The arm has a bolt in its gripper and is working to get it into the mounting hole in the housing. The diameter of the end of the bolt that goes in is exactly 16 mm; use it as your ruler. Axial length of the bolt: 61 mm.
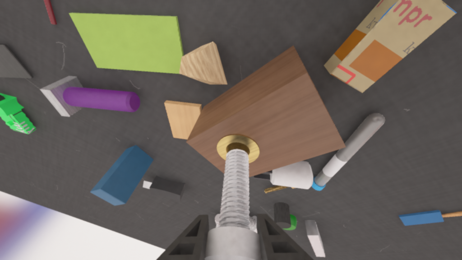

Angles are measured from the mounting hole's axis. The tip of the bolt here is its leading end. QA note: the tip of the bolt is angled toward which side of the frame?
Left

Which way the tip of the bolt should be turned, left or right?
It should be turned to the right.

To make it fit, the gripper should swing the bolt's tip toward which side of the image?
Right

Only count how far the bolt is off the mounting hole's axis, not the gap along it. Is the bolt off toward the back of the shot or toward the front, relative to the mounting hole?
Toward the back

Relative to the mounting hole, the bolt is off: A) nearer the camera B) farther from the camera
B
